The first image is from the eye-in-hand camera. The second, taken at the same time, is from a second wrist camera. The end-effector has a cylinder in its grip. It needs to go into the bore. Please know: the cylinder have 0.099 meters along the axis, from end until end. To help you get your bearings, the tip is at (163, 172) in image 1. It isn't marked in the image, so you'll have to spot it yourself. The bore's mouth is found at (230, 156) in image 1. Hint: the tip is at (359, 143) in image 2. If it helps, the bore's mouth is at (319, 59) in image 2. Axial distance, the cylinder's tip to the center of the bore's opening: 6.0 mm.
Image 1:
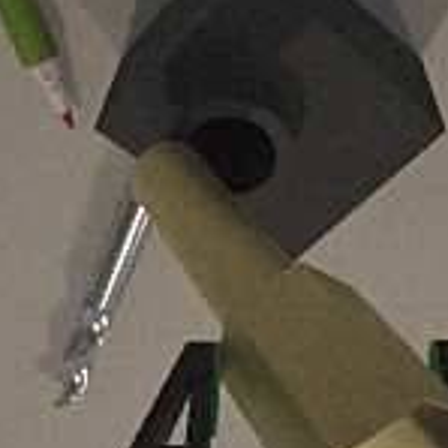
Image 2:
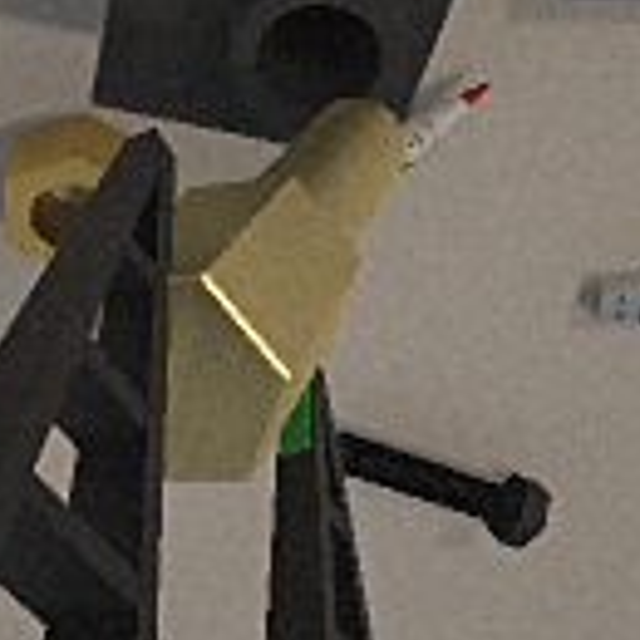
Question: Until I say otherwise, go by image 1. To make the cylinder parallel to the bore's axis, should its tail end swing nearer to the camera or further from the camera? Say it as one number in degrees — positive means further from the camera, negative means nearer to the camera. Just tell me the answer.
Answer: 10

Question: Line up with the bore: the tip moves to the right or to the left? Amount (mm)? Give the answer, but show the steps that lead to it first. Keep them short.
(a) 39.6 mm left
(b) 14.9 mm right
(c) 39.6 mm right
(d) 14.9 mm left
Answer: Tip at (163, 172), bore at (230, 156)
Gap along the axis ≈ 6.0 mm
Pushed straight in, it lands at (166, 158)
Its miss has a component of 62.7 px to the left
Scale that way ≈ 4.21 px/mm
Offset = 62.7 / 4.21 = 14.9 mm
=> b

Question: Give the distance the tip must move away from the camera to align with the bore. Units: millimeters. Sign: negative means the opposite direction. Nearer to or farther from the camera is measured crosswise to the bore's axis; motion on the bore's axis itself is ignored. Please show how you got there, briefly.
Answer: Image 1: tip at (163, 172), bore at (230, 156)
Image 2: tip at (359, 143), bore at (319, 59)
Let g be the gap along the axis, d the offset away from image 1's camera, and s the offset to the right in image 1
s ≈ -14.9 mm
In image 1 it looks 4.9 mm out along the axis: 0.54 g + 0.84 d + 0.06 s = 4.9
In image 2 it looks 14.9 mm out along the axis: 0.56 g - 0.17 d - 0.81 s = 14.9
Solving: g = 6.0 mm, d = 3.1 mm
=> -3.1

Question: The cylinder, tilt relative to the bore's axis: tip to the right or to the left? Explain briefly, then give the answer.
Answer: Tip at (163, 172)
50 mm back along its center line: (253, 288)
If it were straight, that would be at (132, 323)
The difference has a component of 115.3 px to the right
At about 5.47 px/mm, that's 115.3 / 5.47 = 21.1 mm
Its tail end leans asin(21.1 / 50) = 25° that way, so its tip points to the left
=> Left
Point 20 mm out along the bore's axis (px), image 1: (225, 206)
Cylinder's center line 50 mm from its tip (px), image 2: (286, 236)
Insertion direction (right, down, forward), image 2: [0.10, -0.70, 0.71]
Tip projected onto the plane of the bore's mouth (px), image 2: (358, 122)

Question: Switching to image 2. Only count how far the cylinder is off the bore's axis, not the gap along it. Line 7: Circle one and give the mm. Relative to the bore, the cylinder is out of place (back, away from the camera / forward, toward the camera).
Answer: Back, away from the camera, 14.1 mm
